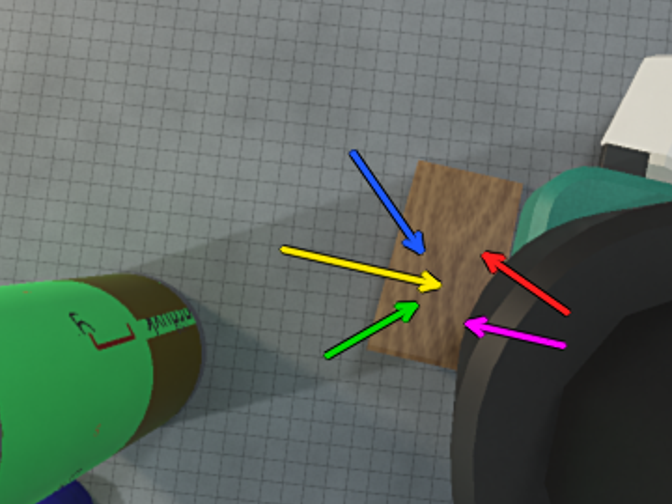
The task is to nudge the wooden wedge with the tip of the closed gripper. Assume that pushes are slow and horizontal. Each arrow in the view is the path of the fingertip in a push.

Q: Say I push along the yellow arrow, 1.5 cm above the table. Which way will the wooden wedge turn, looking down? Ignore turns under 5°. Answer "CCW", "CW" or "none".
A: none
